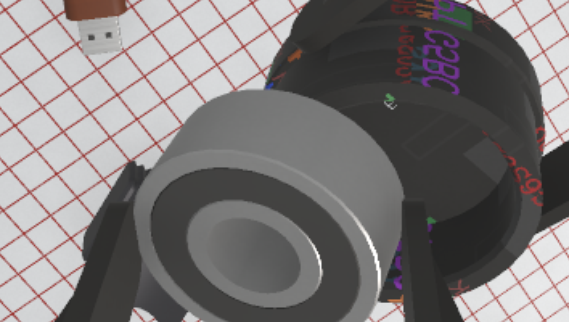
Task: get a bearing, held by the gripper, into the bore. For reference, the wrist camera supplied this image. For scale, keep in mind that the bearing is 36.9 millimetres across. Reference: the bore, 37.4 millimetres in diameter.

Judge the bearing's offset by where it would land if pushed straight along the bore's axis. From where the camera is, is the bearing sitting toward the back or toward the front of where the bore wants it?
front

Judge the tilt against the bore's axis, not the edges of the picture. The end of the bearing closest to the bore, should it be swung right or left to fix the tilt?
It should be swung left.

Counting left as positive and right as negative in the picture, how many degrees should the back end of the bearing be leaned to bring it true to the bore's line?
-11°

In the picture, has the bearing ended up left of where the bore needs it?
Yes

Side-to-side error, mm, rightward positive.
-16.7 mm
